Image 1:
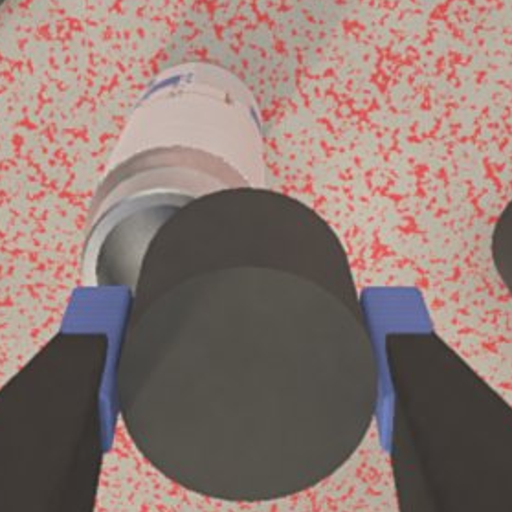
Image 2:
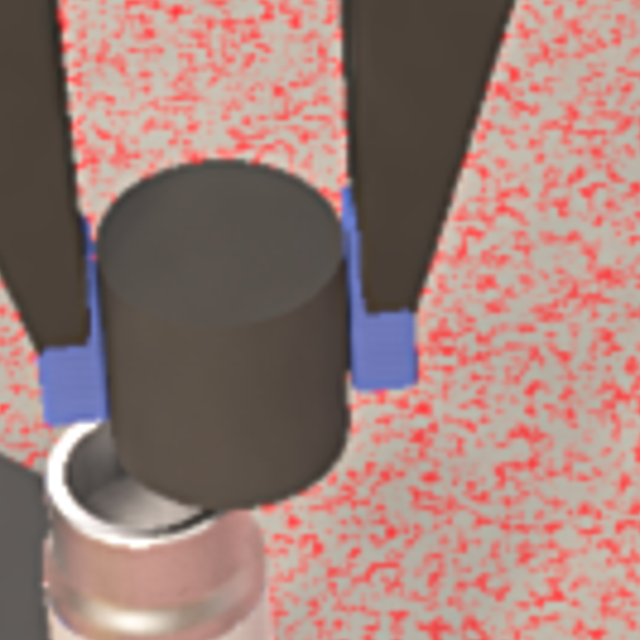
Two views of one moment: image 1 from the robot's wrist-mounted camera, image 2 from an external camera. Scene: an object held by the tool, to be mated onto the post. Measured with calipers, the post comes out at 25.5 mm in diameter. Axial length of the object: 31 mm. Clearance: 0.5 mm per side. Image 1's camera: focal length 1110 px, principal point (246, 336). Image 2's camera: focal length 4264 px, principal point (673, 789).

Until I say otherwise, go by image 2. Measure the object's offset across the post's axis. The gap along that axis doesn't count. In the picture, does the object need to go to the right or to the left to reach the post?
It needs to go to the left.
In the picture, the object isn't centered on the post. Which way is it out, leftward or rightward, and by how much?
Rightward, 11 mm
